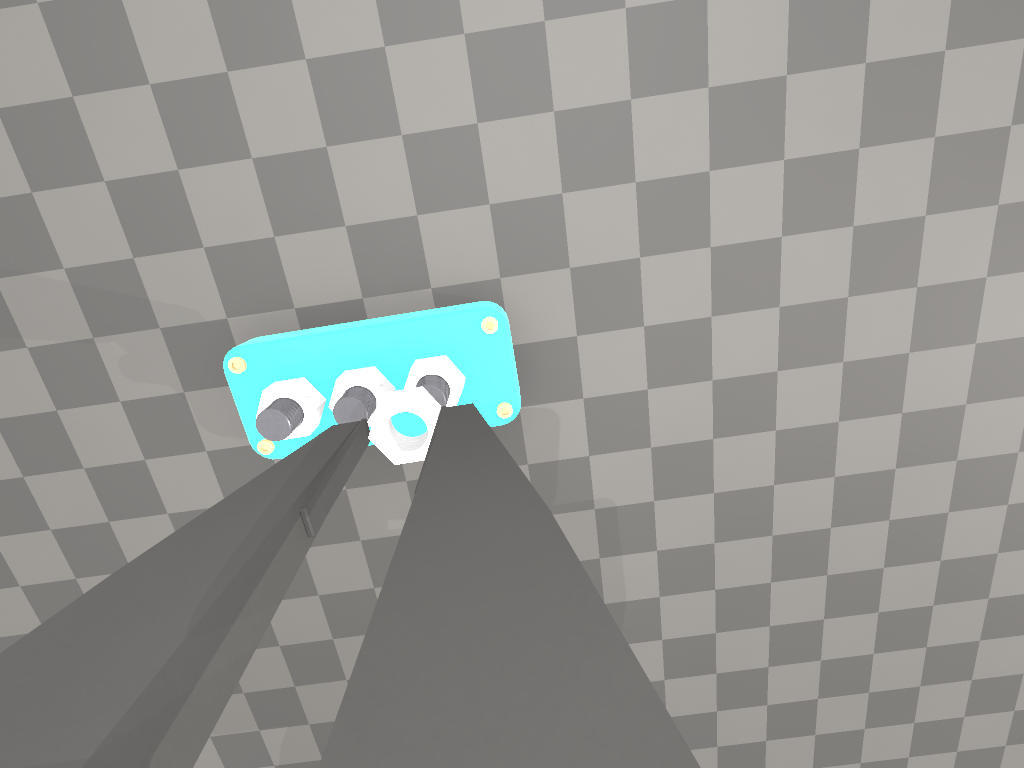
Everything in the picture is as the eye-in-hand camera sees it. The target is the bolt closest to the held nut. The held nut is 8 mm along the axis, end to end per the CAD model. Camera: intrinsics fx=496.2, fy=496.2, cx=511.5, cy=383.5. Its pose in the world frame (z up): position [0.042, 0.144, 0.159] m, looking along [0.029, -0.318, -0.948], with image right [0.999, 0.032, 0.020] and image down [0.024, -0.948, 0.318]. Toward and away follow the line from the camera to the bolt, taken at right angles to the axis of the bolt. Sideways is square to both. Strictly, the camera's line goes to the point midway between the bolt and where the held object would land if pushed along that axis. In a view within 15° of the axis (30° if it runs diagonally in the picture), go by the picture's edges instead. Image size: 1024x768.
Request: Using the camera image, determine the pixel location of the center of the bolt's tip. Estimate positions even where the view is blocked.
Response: (428,402)
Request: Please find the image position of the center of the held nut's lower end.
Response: (411,418)
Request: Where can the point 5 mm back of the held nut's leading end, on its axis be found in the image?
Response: (408,426)
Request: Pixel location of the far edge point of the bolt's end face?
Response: (422,416)
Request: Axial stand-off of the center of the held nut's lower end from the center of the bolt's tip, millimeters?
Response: 11.0 mm
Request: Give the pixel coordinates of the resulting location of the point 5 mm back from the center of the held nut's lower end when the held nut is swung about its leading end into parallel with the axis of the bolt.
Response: (408,426)
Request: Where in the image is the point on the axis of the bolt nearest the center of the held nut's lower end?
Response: (422,417)
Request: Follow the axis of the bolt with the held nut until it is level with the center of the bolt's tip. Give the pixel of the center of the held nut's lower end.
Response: (418,403)
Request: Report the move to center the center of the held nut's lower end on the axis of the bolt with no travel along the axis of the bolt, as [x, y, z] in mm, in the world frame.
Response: [2.7, 0.4, 0.0]
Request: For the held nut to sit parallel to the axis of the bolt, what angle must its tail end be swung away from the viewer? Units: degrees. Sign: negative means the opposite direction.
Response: 1
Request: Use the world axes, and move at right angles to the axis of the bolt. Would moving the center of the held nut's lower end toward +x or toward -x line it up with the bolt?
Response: +x
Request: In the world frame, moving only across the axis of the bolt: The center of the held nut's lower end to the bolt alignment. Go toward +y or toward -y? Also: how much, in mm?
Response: 0.4 mm +y
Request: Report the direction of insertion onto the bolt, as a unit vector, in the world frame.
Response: [0.00, 0.00, -1.00]
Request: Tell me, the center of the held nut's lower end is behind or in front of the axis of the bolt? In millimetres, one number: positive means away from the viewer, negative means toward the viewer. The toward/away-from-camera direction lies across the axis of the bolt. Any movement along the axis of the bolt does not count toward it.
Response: 1.4
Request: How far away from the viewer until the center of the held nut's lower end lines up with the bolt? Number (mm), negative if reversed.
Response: -1.4
